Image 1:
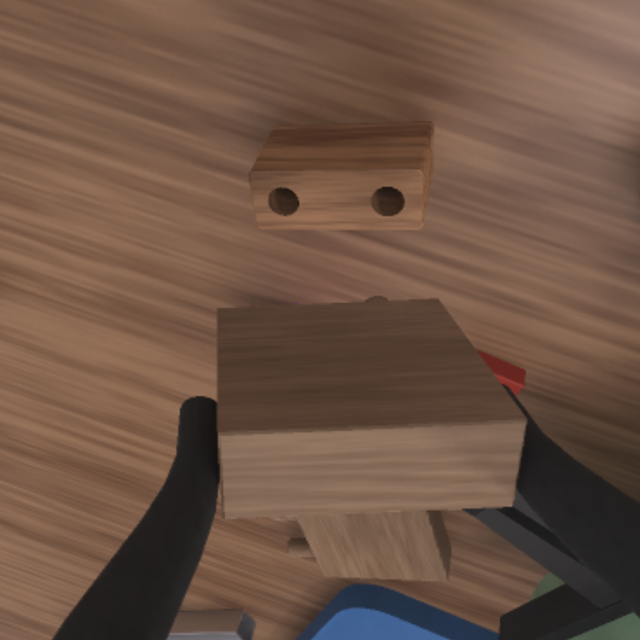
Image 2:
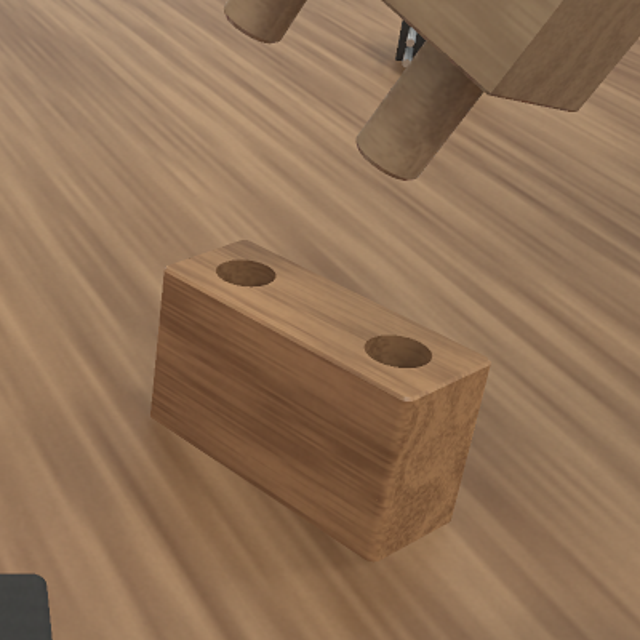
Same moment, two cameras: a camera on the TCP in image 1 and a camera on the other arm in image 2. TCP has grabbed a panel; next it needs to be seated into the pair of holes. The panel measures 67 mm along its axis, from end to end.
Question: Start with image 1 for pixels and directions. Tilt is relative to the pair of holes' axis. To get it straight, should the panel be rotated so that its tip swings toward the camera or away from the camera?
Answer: Toward the camera
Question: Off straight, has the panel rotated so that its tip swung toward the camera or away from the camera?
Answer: Away from the camera
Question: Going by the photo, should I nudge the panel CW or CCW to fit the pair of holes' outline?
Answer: Nudge it 5° CCW.
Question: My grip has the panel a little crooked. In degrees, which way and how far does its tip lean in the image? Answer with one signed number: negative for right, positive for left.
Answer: 12°
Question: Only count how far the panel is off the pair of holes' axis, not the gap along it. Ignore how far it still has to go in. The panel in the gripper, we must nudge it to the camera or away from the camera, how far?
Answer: To the camera, 8.4 mm.
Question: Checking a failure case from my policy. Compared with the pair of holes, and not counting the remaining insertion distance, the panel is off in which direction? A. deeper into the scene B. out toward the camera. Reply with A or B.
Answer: A
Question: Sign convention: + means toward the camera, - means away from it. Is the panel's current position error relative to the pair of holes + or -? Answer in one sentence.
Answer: The error is -.
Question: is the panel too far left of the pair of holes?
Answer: no
